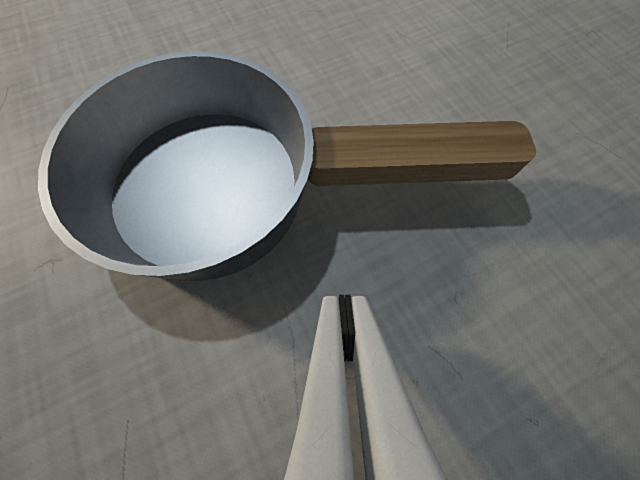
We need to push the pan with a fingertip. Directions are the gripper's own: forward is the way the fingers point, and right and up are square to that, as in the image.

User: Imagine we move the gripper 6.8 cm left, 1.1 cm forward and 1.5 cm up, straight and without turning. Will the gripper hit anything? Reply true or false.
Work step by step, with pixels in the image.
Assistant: Path of the gripper's tip: [343, 308] to [174, 260]
Height above the table: 1.7 cm to 2.2 cm
After 4.4 cm, a finger hits the pan at [214, 266].
Answer: true
